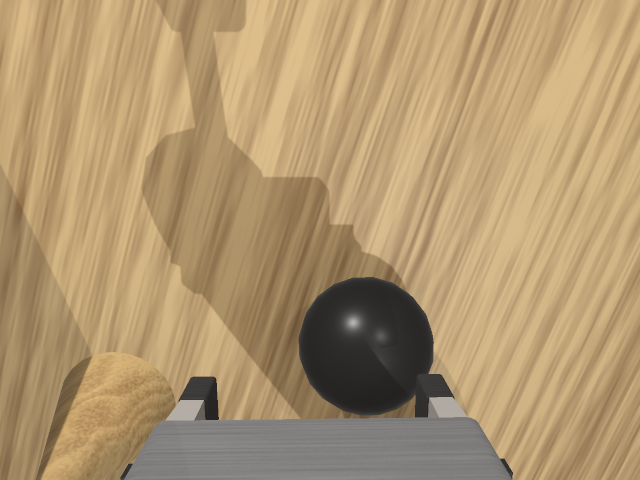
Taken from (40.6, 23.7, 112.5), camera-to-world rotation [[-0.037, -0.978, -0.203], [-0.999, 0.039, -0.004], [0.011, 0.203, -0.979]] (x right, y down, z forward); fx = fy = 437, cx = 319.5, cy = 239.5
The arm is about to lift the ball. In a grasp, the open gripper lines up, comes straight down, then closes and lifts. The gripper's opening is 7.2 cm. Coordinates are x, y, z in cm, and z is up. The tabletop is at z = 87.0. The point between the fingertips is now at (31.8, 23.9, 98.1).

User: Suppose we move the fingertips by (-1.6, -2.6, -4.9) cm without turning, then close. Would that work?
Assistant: No
